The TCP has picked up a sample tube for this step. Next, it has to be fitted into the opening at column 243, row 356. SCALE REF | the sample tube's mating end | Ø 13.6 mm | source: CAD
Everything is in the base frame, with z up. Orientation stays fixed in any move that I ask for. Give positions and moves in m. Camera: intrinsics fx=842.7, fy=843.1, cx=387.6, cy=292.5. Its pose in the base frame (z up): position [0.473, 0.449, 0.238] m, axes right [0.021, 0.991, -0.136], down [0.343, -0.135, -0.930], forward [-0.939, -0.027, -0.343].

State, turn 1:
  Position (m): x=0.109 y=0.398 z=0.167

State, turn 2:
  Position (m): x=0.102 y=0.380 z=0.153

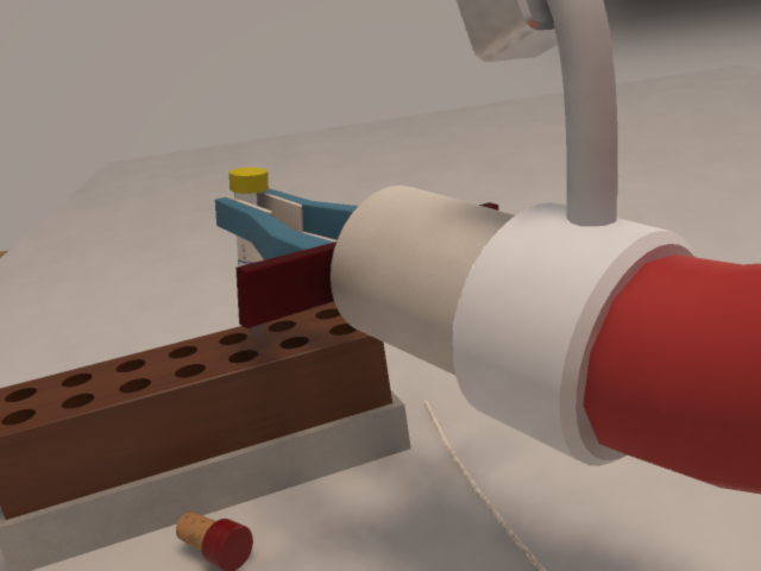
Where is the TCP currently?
x=0.102 y=0.380 z=0.153
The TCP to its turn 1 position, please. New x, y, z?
x=0.109 y=0.398 z=0.167
